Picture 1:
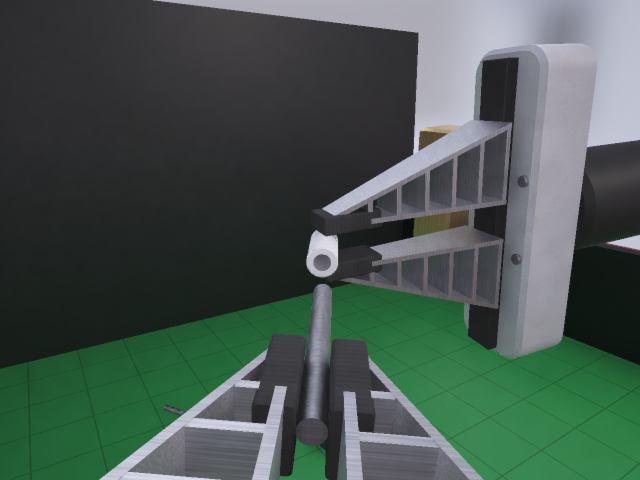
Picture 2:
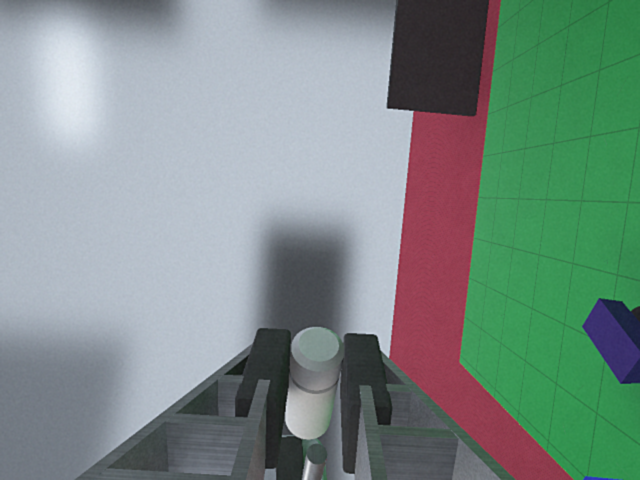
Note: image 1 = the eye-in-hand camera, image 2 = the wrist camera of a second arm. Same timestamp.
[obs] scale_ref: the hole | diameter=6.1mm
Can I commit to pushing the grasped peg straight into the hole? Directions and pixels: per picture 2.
Not yet. Shift the grasped peg 4 mm to the left. Then push it straight in.

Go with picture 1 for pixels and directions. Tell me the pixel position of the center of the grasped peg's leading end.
(322, 292)

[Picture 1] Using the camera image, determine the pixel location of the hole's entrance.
(322, 262)

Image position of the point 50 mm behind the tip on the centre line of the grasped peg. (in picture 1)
(315, 385)

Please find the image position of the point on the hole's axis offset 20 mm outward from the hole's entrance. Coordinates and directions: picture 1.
(320, 283)

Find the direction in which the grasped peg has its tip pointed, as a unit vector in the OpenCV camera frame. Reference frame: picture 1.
[0.03, -0.26, 0.96]

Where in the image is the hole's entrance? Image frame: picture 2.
(307, 418)

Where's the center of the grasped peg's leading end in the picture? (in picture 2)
(316, 453)

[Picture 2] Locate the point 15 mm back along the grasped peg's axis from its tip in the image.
(312, 477)

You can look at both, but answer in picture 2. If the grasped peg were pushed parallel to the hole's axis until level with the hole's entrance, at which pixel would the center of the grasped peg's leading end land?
(323, 421)

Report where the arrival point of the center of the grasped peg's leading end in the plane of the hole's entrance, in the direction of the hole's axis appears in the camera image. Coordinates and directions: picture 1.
(324, 273)
